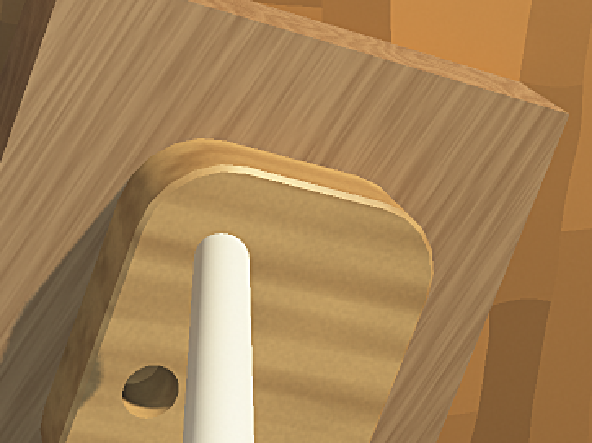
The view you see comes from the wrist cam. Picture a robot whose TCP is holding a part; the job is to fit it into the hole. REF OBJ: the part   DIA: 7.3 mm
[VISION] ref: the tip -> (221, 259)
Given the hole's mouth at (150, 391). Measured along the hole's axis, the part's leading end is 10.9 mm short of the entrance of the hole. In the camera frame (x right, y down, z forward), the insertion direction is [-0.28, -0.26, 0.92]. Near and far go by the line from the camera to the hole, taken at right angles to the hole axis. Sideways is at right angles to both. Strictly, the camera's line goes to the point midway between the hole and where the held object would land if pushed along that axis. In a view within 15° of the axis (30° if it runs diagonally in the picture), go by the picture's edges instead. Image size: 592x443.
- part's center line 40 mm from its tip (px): (218, 404)
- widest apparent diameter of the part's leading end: 55 px
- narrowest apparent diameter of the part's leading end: 51 px
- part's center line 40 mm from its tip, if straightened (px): (325, 408)
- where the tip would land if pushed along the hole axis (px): (199, 227)

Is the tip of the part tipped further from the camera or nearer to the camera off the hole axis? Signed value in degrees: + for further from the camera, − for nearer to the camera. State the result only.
9.6

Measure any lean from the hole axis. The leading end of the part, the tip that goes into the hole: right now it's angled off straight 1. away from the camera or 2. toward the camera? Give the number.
1

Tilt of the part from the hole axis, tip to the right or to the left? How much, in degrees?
right, 14.0 degrees

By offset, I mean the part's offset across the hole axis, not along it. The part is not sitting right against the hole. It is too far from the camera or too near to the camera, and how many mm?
Too near to the camera, by 18.5 mm.
